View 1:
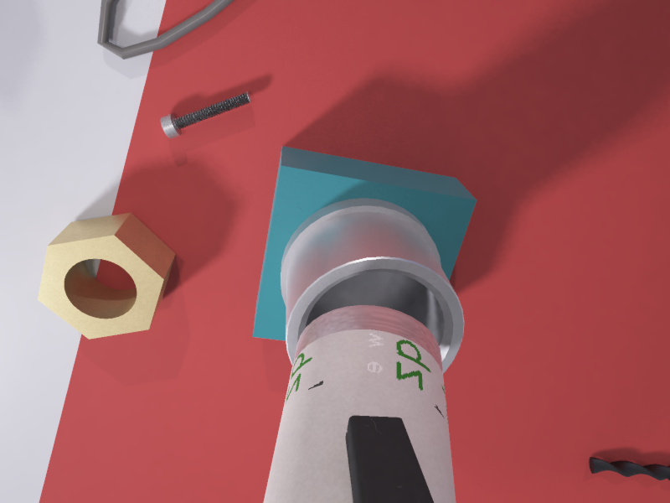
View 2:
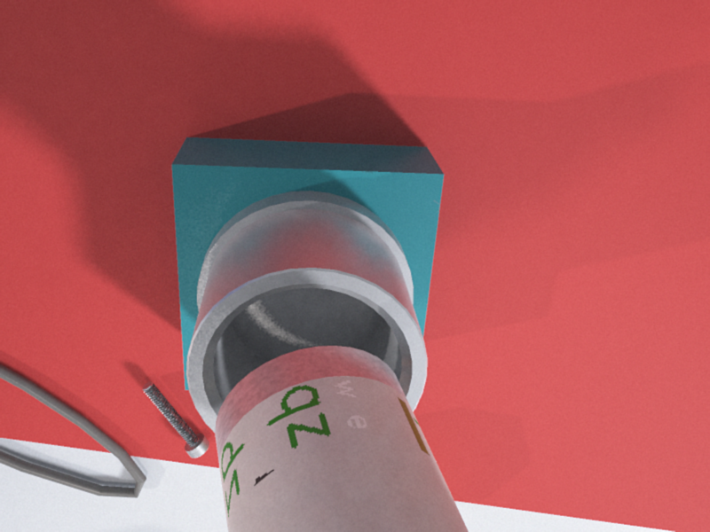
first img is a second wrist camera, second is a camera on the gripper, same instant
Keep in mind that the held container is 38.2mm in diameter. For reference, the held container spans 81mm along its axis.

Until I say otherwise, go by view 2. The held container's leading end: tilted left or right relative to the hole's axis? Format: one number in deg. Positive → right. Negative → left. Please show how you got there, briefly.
Leading end at (309, 411)
20 mm back along its center line: (333, 492)
If it were straight, that would be at (311, 483)
The difference has a component of 21.9 px right
At about 5.63 px/mm, that's 21.9 / 5.63 = 3.9 mm
Its tail end leans asin(3.9 / 20) = 11° that way, so its leading end points left
=> -11
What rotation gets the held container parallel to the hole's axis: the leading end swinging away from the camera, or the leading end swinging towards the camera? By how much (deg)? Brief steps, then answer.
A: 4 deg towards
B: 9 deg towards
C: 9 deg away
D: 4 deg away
If it were straight, the held container would be seen about 39° from end-on
It's seen about 48° from end-on
Its tail end leans 48 - 39 = 9° away from the camera, so its leading end points towards the camera
=> C
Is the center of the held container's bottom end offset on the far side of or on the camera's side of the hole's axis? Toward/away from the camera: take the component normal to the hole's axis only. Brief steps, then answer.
View 2: leading end at (309, 411), hole at (308, 376)
View 1: leading end at (368, 353), hole at (376, 337)
Let g be the gap along the axis, d the offset away from view 2's camera, and s the offset to the right in view 2
s ≈ -0.1 mm
In view 2 it looks 7.2 mm out along the axis: 0.58 g + 0.81 d = 7.2
In view 1 it looks 3.5 mm out along the axis: 0.6 g - 0.3 d + 0.74 s = 3.5
Solving: g = 7.7 mm, d = 3.4 mm
=> Far side
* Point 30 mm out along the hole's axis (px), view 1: (395, 415)
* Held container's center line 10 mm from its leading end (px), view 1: (366, 383)
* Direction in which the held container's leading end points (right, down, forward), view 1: [0.10, -0.59, 0.80]
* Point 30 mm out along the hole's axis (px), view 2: (311, 479)
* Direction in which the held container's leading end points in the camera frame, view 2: [-0.27, -0.55, 0.79]
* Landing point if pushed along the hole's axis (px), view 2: (308, 389)
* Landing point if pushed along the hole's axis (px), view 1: (364, 336)
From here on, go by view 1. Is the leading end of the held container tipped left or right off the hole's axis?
Right
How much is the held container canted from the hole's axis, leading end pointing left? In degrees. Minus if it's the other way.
-12
